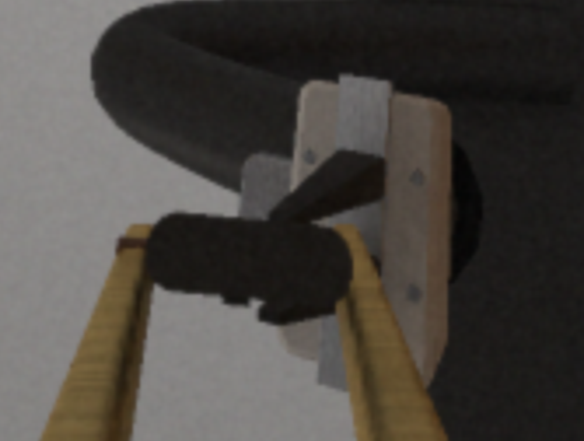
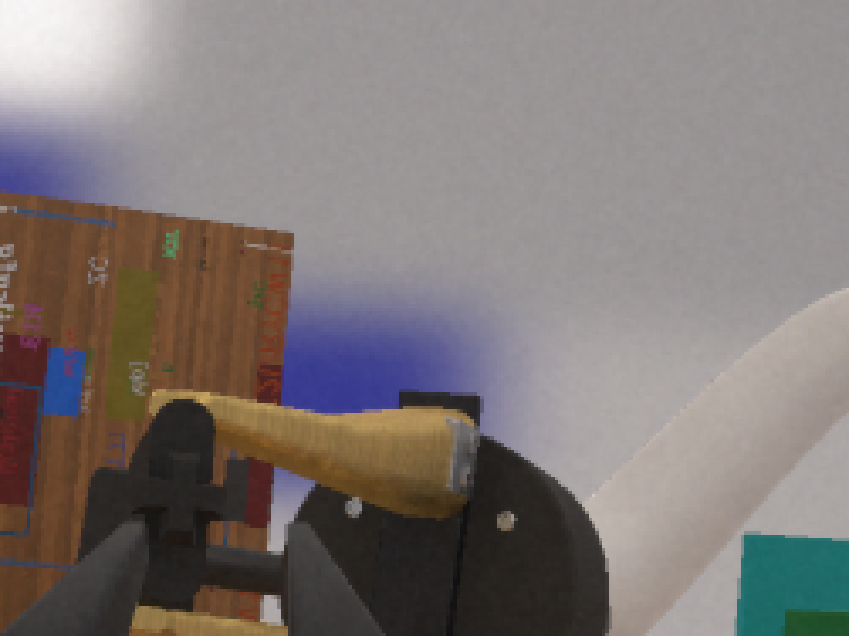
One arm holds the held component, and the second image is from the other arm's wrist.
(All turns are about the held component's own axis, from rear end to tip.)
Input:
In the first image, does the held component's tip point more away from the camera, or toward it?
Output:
Away
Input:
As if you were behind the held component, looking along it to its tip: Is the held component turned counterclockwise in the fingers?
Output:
No
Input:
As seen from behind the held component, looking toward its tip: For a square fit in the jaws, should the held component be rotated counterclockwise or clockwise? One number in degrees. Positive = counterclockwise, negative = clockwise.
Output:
4
